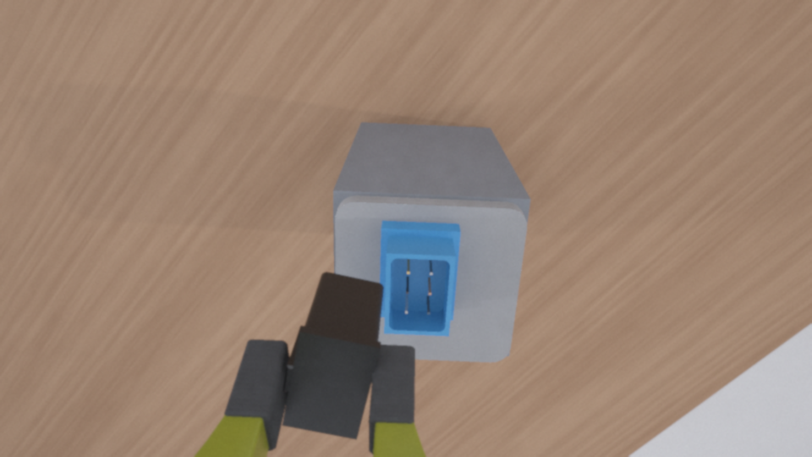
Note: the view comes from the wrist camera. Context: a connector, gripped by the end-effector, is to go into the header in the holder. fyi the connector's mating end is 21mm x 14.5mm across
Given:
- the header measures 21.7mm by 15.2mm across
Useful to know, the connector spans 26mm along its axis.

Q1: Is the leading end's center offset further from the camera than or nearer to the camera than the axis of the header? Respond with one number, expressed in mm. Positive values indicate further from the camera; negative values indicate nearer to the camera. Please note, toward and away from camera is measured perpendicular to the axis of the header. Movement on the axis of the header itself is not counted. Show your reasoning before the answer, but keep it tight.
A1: Leading end at (345,315), header at (418,296)
Gap along the axis ≈ 16.7 mm
Pushed straight in, it lands at (352,281)
Its miss has a component of 9.0 px nearer to the camera
Scale that way ≈ 3.34 px/mm
Offset = 9.0 / 3.34 = 2.7 mm
Answer: -2.7

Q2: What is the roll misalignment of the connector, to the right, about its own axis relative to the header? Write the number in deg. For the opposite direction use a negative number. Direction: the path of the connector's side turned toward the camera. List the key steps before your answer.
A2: Across its leading end, its midline runs from (314,309) to (375,321)
Matched to the header, that would run from (314,314) to (376,316)
So it's rolled about 11° to the right
Answer: 11

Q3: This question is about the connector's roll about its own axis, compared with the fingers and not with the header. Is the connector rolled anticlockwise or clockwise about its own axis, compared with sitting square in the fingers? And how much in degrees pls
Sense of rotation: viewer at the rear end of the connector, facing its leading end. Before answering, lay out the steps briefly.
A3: Across its leading end, its midline runs from (314,309) to (375,321)
Square in the fingers, that would run from (314,314) to (376,316)
So it's rolled about 11° clockwise
Answer: Clockwise, 11°

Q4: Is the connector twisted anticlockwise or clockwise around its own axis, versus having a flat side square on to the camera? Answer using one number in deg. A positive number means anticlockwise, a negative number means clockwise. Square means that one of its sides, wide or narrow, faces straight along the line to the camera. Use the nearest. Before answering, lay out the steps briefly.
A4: Across its leading end, its midline runs from (314,309) to (375,321)
Square to the camera, that would run from (314,309) to (375,321)
So it's rolled about 0°
Answer: 0
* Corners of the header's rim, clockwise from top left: (391,258), (450,260), (444,332), (388,329)
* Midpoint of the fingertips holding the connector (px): (332,360)
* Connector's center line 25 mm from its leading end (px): (330,385)
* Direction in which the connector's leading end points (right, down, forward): [0.01, -0.39, 0.92]
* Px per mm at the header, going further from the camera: 3.3
